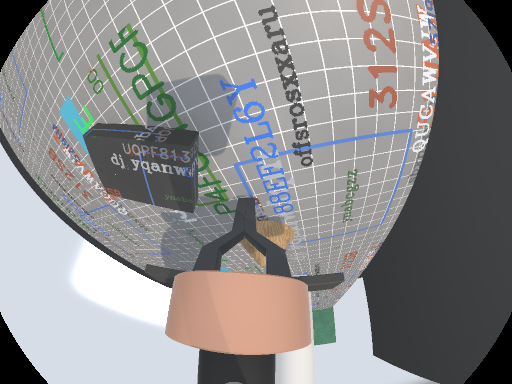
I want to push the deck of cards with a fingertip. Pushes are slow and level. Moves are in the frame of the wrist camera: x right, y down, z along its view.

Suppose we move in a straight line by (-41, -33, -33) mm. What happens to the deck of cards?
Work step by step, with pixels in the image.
The push goes from (246, 202) to (182, 154).
In the image, it goes mostly left.
The center of mass is at (140, 168). Projected to the push's height, it's at (143, 164).
The push's line passes above the center of mass.
Pushing left, above the center of mass, turns it counterclockwise.
Answer: It slides, and turns counterclockwise by about 15° (seen from above).
